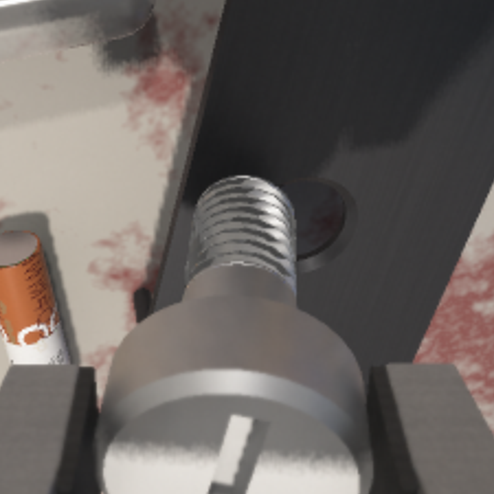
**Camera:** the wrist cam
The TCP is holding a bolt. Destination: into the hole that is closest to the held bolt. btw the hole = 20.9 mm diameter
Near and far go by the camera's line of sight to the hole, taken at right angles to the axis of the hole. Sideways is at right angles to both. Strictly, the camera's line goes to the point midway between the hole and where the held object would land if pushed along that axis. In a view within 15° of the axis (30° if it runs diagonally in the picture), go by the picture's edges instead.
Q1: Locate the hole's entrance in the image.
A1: (301, 227)
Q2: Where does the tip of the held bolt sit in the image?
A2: (244, 214)
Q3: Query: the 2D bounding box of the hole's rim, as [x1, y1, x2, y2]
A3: [253, 185, 349, 266]
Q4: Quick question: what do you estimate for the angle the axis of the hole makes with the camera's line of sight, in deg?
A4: 40
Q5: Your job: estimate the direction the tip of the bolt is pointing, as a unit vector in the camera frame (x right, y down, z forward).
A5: [0.07, -0.51, 0.86]
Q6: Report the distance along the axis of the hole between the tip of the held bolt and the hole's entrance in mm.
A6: 5.0 mm
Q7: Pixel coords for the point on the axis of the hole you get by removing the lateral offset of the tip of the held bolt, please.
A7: (308, 241)
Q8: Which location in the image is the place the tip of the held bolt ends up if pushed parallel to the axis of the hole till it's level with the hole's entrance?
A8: (238, 200)
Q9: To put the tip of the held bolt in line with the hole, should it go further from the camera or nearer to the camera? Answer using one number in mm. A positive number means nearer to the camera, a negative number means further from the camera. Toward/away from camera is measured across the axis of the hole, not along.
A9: -13.0
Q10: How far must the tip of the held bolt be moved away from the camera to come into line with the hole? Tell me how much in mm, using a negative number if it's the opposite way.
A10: 13.0
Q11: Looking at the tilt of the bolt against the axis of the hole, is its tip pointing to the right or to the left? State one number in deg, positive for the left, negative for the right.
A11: -14
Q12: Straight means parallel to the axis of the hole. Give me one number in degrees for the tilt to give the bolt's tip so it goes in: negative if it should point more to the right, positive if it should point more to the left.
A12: +14°
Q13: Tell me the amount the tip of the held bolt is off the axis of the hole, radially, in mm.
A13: 16.2
